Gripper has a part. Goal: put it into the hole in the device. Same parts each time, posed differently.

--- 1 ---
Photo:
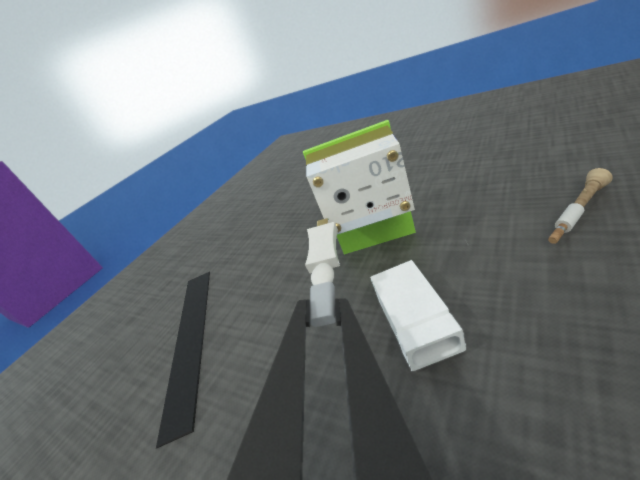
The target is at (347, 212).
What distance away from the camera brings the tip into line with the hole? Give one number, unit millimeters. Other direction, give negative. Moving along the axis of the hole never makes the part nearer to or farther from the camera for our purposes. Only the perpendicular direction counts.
-2.9

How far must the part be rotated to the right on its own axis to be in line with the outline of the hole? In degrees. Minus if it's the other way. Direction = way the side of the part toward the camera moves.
-0.1

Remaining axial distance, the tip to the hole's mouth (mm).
0.9 mm

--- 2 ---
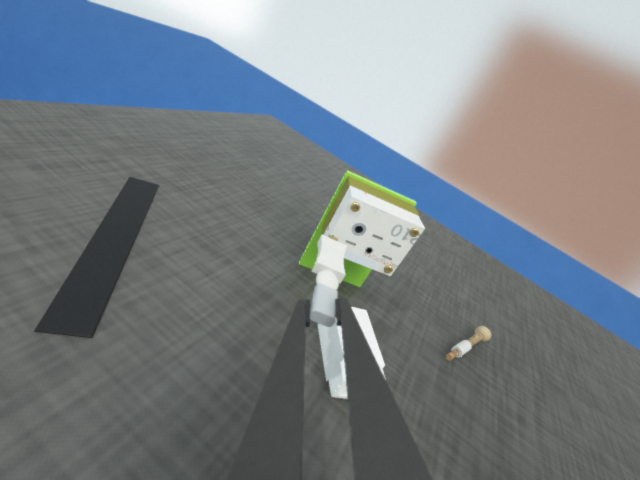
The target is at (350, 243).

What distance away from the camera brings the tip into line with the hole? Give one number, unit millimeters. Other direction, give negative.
12.6

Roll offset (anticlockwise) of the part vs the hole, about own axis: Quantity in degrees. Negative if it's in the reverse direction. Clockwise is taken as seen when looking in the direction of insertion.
0.3

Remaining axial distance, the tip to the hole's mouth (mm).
10.4 mm
